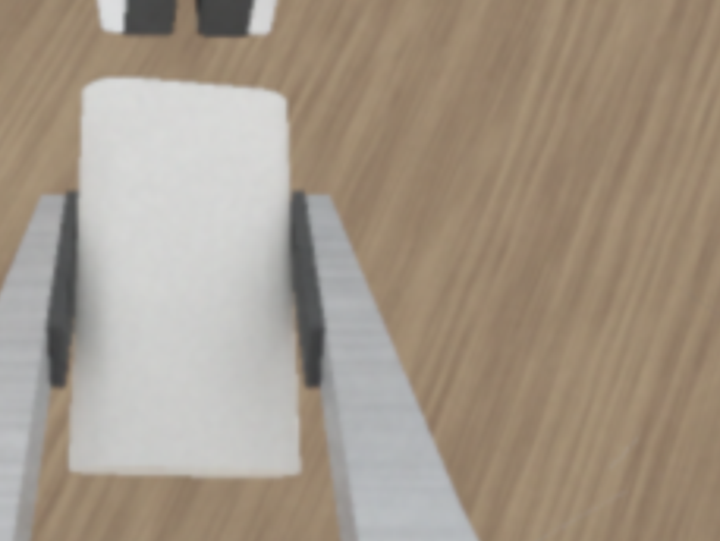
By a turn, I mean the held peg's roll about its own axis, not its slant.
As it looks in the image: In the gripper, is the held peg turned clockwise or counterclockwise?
Clockwise
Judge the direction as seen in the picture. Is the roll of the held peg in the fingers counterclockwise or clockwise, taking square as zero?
Clockwise
